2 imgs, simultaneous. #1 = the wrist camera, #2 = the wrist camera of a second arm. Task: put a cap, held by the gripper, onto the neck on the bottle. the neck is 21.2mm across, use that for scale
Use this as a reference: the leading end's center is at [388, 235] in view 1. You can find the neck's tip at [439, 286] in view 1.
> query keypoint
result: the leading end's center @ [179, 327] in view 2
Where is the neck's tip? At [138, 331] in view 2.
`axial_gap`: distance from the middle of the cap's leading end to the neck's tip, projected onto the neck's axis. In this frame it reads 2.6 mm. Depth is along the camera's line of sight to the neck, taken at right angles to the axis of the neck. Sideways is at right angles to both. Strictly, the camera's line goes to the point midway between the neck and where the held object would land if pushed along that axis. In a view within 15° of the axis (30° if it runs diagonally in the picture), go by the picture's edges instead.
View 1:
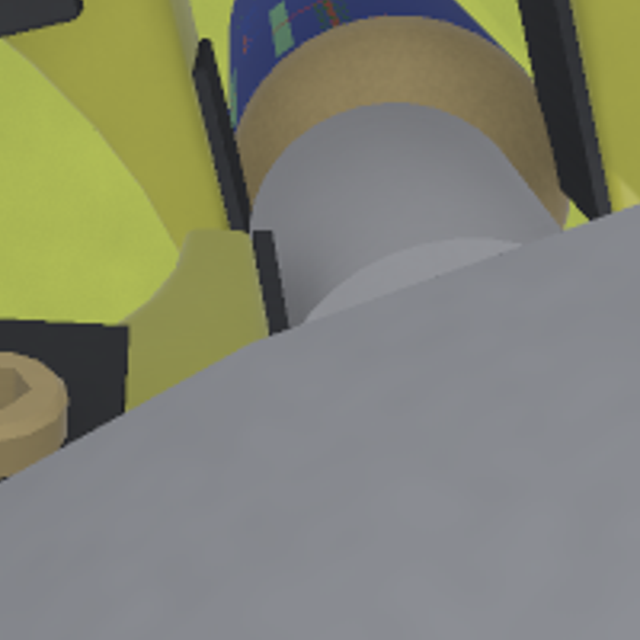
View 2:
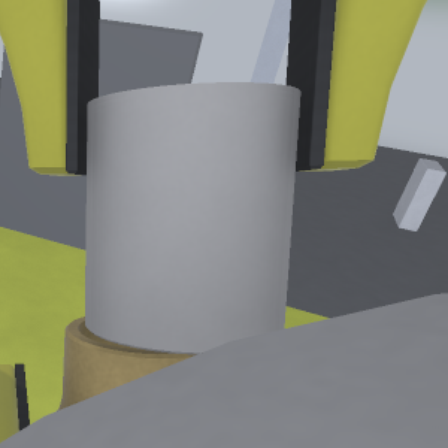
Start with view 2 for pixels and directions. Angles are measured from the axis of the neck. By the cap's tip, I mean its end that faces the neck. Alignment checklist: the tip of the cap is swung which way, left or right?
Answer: right
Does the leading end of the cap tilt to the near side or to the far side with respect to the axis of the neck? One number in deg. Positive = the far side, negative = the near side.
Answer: -1
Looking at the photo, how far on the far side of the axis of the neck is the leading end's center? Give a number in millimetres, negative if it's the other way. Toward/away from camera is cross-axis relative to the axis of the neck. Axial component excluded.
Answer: -5.6
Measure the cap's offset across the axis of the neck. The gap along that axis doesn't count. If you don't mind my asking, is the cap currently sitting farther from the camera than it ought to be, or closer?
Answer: closer
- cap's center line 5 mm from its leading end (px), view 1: [398, 260]
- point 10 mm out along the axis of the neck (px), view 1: [460, 337]
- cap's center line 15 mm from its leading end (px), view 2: [183, 213]
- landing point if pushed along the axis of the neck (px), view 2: [177, 346]
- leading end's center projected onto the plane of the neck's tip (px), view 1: [384, 225]
